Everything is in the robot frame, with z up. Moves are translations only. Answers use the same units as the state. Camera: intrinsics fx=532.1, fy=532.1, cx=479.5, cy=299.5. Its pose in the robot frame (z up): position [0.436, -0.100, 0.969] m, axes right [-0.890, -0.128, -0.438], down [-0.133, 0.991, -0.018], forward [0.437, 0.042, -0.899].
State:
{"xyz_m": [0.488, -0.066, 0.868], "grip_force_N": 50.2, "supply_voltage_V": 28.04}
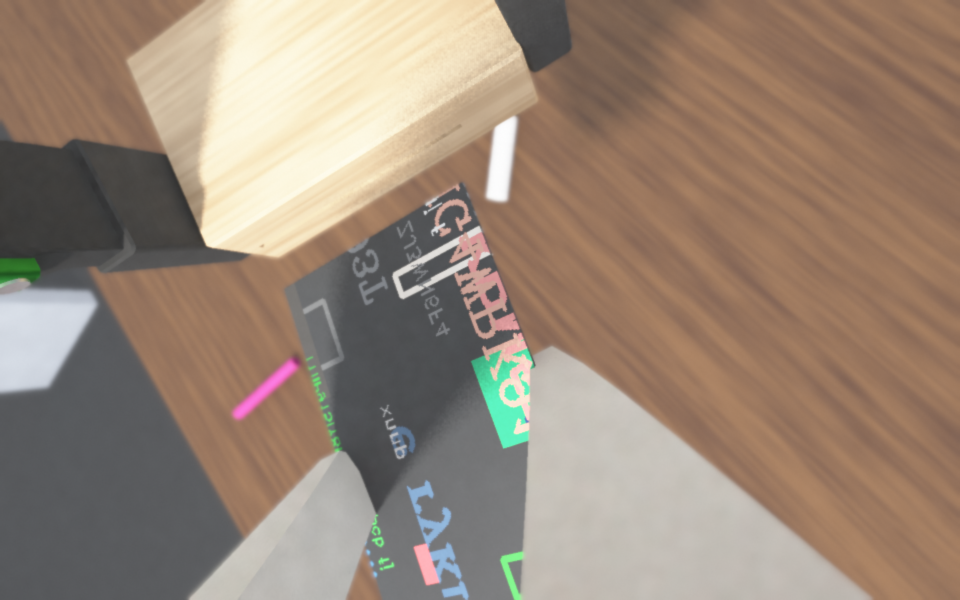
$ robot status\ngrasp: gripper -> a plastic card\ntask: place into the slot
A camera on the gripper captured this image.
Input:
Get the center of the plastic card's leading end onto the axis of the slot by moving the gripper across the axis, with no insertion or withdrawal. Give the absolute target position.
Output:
[0.486, -0.068, 0.867]
